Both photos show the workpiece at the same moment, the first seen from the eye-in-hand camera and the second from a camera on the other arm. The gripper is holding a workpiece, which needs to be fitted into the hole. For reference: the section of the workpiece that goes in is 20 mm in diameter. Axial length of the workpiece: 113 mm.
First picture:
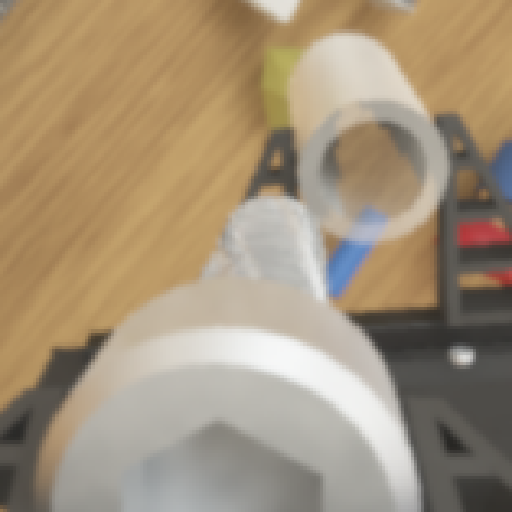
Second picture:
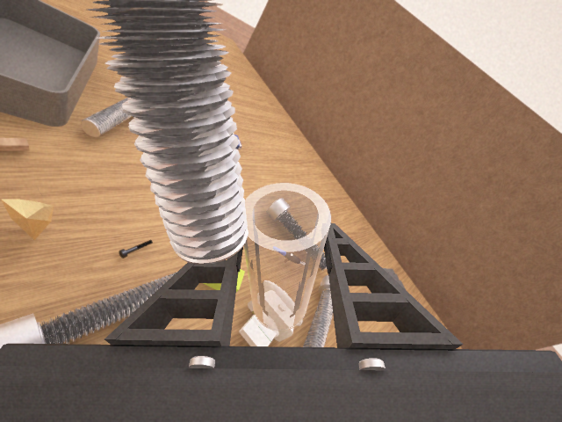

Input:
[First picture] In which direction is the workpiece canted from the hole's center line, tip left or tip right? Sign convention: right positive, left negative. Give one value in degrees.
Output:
1

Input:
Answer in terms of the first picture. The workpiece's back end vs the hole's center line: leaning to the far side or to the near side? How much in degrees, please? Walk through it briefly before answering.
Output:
If it were straight, the workpiece would be seen about 22° from end-on
It's seen about 11° from end-on
Its back end leans 22 - 11 = 11° to the near side, so its tip points to the far side
So: near side, 11°

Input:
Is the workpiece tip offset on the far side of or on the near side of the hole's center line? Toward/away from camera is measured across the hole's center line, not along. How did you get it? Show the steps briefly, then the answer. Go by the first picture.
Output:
The first picture: tip at (272, 244), hole at (372, 173)
The second picture: tip at (211, 238), hole at (285, 213)
Let g be the gap along the axis, d the offset away from the first picture's camera, and s the offset to the right in the first picture
s ≈ -21.2 mm
In the first picture it looks 6.1 mm out along the axis: 0.32 g + 0.93 d + 0.17 s = 6.1
In the second picture it looks -8.0 mm out along the axis: 0.66 g - 0.74 d + 0.12 s = -8.0
Solving: g = 2.5 mm, d = 9.6 mm
So: far side
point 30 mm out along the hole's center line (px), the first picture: (392, 231)
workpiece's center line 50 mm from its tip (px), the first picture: (259, 312)
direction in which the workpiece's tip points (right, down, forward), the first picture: [0.09, -0.28, 0.96]
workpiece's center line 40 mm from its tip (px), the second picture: (172, 69)
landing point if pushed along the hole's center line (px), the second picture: (213, 243)
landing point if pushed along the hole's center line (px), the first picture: (271, 240)
